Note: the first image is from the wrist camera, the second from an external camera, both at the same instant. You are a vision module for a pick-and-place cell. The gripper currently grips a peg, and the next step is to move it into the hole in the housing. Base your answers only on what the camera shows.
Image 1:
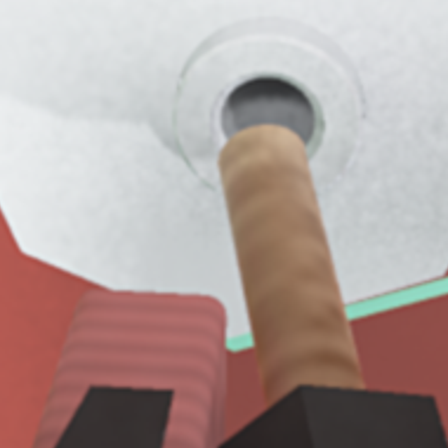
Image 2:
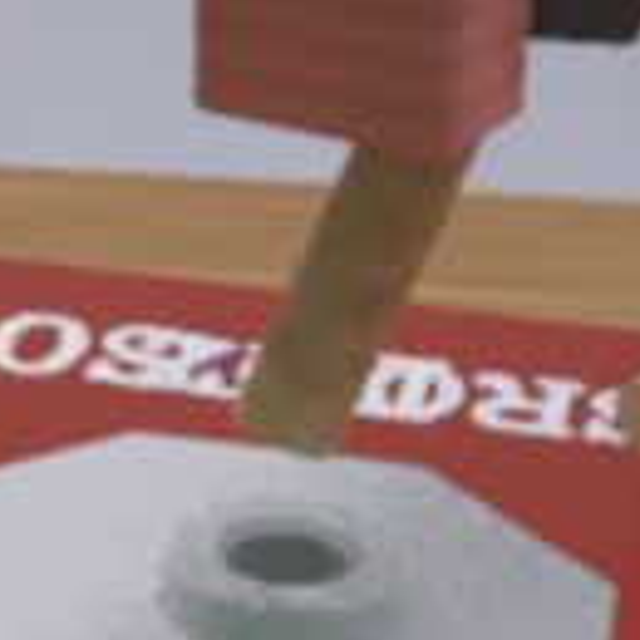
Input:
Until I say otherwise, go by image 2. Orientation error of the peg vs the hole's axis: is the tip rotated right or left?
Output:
Left
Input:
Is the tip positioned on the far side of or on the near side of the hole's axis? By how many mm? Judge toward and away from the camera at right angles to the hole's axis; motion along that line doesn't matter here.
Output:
Far side, 0.5 mm
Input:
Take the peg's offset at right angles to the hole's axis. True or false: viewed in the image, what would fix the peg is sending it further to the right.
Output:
True
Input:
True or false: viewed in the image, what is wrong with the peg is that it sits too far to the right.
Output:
False
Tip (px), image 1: (261, 159)
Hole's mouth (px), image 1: (267, 124)
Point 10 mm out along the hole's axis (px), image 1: (259, 178)
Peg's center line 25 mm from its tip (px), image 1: (314, 393)
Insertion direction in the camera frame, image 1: [0.11, -0.43, 0.90]
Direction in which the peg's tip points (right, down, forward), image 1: [-0.11, -0.65, 0.75]
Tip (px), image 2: (283, 430)
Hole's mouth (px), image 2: (286, 550)
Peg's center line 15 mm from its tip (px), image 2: (379, 224)
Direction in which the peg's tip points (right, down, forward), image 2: [-0.32, 0.84, 0.44]
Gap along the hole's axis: 8.4 mm
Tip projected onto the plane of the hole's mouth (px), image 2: (275, 546)
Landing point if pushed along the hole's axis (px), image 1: (268, 114)
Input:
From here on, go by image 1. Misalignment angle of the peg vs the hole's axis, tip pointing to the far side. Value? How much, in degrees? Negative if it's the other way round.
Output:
-14
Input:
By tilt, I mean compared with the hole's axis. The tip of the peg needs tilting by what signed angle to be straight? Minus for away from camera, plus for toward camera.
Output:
-14°
